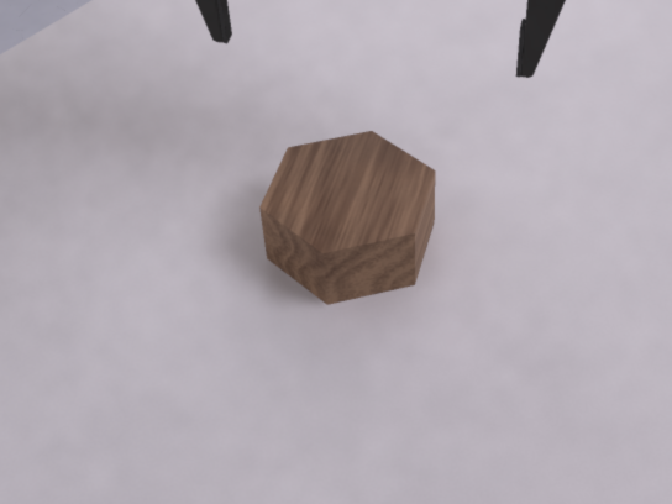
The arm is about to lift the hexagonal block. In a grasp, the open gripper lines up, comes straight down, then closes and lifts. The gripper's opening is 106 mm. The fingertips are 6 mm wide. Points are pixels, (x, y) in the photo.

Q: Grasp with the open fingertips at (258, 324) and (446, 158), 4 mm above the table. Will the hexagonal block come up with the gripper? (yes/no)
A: yes
